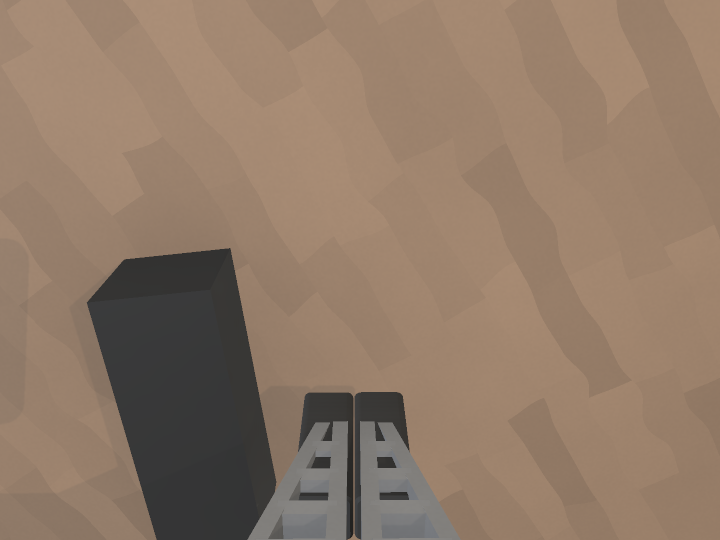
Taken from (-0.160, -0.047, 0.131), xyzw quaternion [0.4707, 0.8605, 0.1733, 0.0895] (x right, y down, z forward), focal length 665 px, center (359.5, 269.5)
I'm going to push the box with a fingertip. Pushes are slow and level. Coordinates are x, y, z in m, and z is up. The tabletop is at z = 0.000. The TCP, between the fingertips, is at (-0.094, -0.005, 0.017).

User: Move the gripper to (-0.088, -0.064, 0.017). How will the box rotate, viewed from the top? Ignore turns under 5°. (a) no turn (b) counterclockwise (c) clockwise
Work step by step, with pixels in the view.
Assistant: The push goes from (353, 410) to (70, 294).
In the view, it goes mostly left.
The center of mass is at (195, 405). Projected to the push's height, it's at (189, 422).
The push's line passes above the center of mass.
Pushing left, above the center of mass, turns it counterclockwise.
Answer: b

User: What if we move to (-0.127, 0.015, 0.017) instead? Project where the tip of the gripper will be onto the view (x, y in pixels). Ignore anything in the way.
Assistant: (533, 337)
